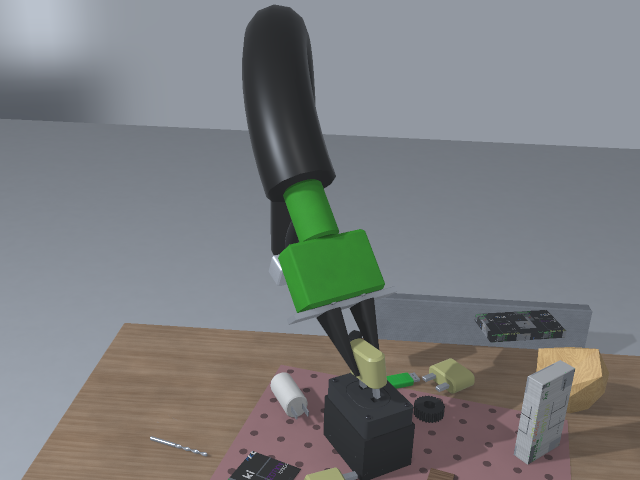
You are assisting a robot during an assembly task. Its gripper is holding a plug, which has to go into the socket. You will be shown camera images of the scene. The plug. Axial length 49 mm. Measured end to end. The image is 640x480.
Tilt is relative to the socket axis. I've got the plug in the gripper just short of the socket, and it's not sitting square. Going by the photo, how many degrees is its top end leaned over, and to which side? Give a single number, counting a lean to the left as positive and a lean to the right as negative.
7.9°

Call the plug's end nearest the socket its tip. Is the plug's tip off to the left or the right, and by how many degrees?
The right, 7.9°

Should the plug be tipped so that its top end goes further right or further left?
right

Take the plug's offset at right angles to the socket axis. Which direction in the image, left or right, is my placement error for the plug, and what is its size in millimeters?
Right, 1.8 mm

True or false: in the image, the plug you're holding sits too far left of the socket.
False
